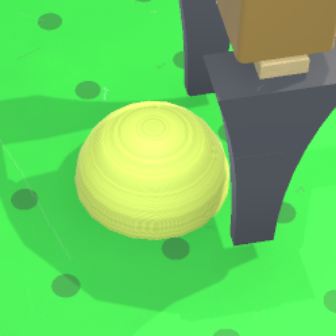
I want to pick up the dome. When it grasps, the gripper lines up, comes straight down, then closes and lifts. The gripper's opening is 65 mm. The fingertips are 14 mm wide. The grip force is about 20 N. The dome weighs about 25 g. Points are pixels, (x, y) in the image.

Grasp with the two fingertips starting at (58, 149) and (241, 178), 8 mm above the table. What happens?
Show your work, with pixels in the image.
Way in: clear.
The fingers overlap it by 19 mm from their tips.
Width at the pads: 51 mm
Once gripped, the pads press on it about 20° from head-on.
Weight: about 25 g
Center of mass: (152, 159), 0 mm horizontally from the middle of where it's gripped
The pads can hold that.
Answer: It's held firmly, and lifts cleanly.
